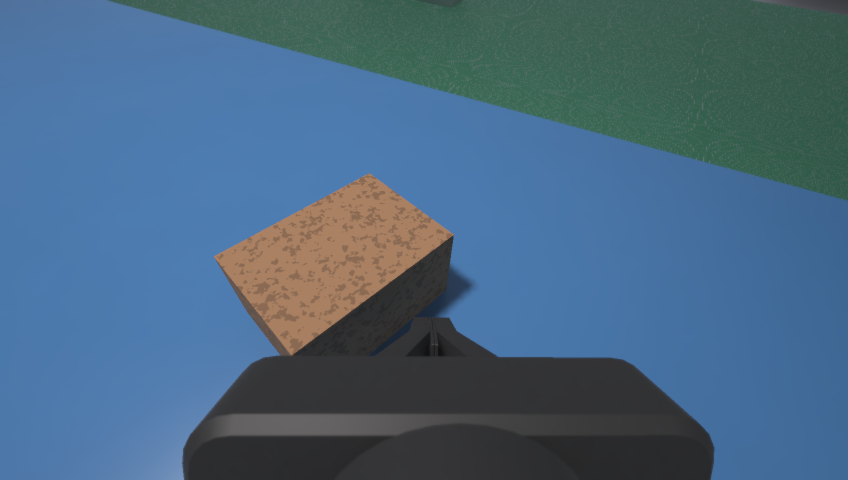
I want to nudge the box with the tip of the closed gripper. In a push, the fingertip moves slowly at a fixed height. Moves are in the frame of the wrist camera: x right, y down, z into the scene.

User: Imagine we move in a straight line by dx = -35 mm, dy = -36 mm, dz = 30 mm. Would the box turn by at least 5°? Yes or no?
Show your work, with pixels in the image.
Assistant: The push goes from (431, 336) to (368, 259).
In the image, it goes mostly up.
The center of mass is at (344, 275). Projected to the push's height, it's at (342, 262).
The push's line passes right of the center of mass.
Pushing up, right of the center of mass, turns it counterclockwise.
Answer: Yes
